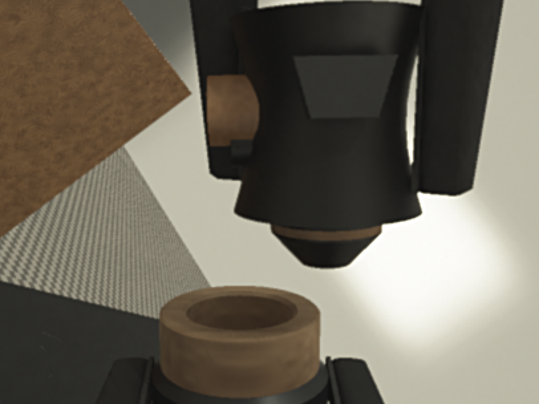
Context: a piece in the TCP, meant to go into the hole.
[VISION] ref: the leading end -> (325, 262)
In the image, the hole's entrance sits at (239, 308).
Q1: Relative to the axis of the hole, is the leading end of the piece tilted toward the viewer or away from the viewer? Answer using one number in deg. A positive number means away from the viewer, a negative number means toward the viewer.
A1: 0
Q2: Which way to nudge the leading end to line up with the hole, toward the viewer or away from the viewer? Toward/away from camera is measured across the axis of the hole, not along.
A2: Away
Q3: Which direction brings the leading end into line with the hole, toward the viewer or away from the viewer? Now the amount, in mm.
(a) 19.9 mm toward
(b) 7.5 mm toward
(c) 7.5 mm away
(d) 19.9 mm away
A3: c
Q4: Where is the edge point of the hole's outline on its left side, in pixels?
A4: (186, 307)
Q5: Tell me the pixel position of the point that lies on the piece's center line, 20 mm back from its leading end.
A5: (327, 121)
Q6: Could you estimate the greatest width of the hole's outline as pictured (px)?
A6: 108 px
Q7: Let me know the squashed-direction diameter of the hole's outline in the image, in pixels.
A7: 36 px
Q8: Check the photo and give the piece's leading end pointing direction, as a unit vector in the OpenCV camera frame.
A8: [0.02, 0.98, 0.19]
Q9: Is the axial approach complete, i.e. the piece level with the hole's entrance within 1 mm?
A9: No
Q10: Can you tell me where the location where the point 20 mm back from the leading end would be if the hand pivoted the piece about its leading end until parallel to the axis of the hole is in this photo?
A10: (329, 121)
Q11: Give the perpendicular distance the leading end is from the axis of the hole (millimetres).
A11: 15.0 mm
